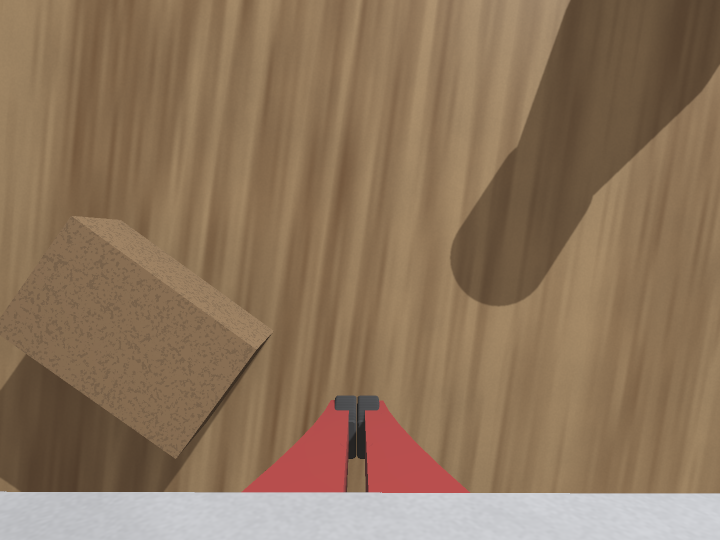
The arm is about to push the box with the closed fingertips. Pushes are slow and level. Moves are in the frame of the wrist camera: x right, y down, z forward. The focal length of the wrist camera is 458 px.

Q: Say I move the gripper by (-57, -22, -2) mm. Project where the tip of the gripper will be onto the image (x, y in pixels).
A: (190, 349)

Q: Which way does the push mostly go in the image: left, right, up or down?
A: left

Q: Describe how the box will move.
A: It slides along with almost no turn.

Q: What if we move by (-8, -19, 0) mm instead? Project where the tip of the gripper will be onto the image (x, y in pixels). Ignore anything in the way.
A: (333, 356)

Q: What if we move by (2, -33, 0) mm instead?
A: (362, 318)

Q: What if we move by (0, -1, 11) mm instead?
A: (357, 400)

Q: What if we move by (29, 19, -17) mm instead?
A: (450, 488)

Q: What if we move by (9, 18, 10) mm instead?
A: (381, 450)

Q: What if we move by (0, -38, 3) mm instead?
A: (357, 303)
